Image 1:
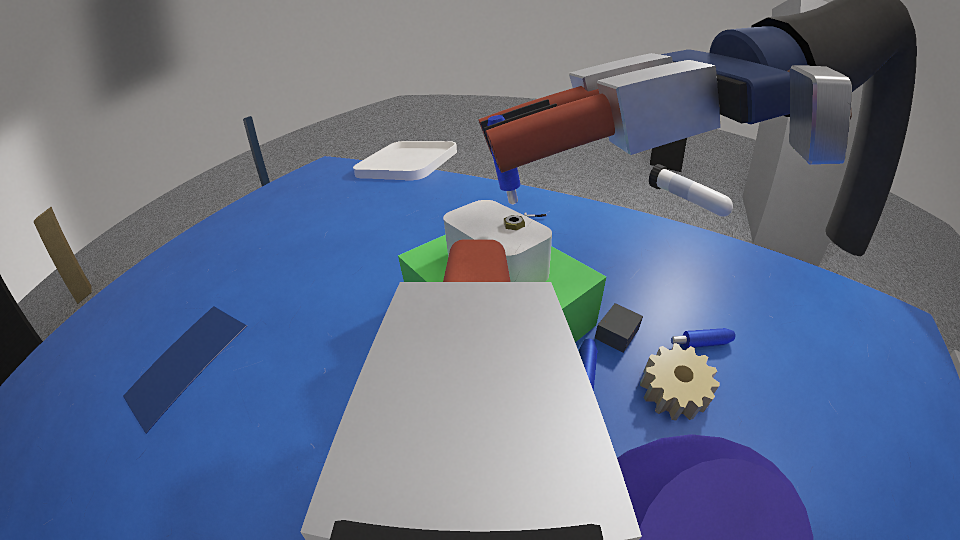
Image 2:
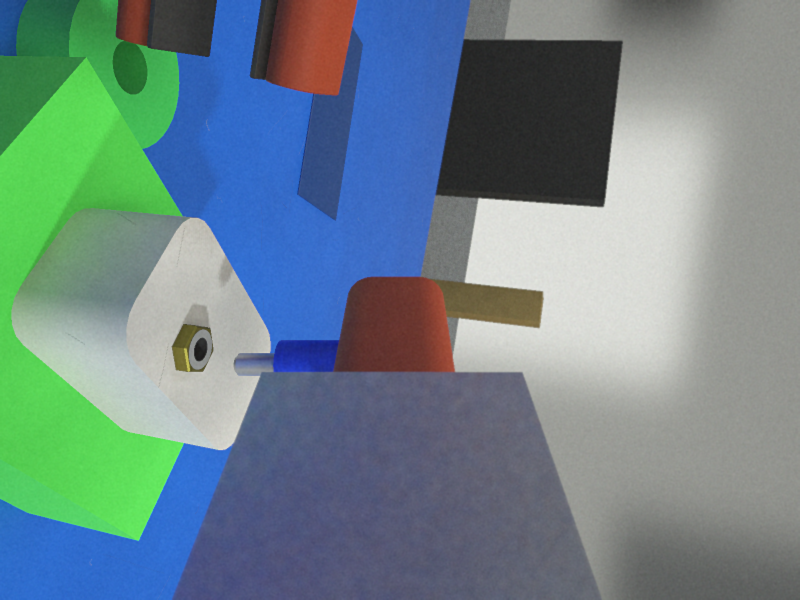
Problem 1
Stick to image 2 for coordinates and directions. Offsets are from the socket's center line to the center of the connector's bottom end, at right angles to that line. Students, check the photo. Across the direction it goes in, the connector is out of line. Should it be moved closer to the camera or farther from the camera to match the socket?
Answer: Closer
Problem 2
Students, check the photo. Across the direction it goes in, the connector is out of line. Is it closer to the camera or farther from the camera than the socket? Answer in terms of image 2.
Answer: Farther
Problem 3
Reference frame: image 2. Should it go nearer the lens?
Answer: Yes
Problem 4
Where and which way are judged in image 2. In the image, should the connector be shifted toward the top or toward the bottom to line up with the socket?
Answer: Toward the top
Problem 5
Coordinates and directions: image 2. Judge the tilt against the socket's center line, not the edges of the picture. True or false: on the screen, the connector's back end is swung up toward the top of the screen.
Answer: True
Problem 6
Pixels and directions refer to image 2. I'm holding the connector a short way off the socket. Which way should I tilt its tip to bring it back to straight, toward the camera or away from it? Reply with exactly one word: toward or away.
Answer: away
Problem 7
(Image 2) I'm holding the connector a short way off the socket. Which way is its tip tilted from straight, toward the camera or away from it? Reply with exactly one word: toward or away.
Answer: toward
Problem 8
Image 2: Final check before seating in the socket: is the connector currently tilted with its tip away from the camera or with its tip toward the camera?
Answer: It is tilted with its tip 7° toward the camera.
